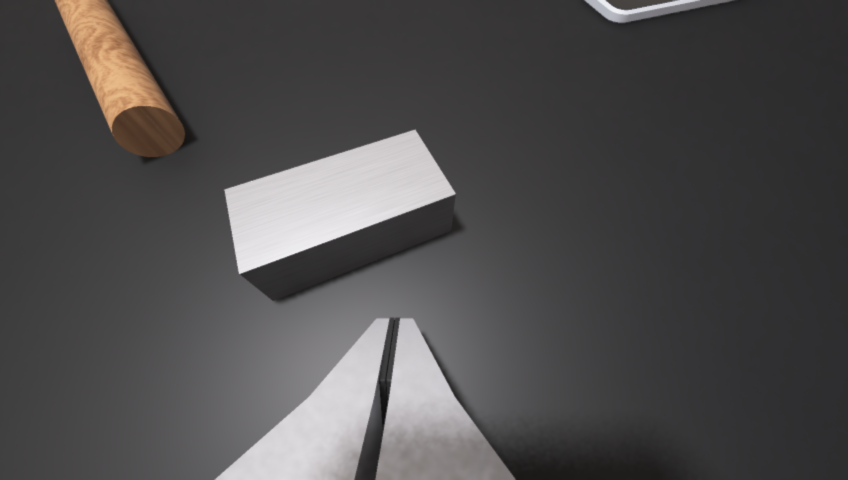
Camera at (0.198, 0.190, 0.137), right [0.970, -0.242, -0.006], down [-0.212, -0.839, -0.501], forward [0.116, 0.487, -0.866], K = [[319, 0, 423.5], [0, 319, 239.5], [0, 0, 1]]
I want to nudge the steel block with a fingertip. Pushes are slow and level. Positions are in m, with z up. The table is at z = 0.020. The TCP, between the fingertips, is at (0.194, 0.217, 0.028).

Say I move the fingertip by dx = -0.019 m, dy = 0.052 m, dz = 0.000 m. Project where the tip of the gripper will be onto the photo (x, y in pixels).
(326, 223)

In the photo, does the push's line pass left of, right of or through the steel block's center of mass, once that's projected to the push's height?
Left of it

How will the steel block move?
It slides, and turns clockwise by about 30° (seen from above).
